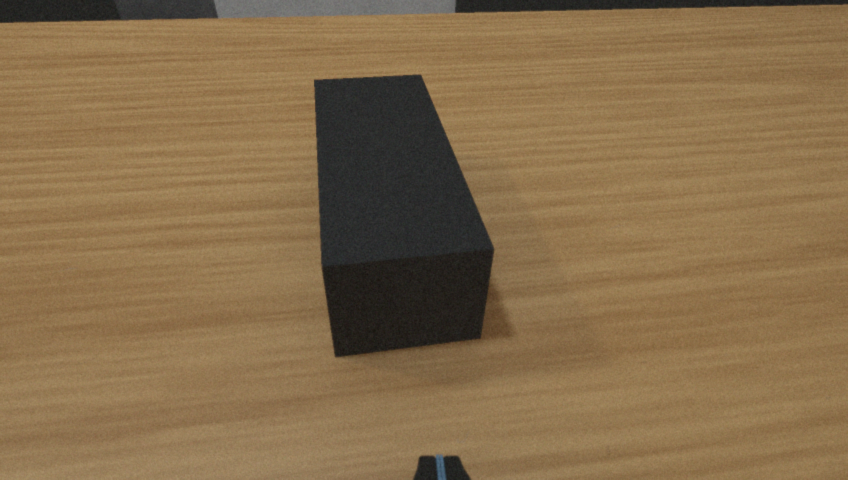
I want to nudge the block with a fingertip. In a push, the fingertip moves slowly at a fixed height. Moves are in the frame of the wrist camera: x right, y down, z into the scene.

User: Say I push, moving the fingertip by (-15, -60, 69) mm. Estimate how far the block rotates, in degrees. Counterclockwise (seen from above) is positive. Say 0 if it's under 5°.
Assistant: 0
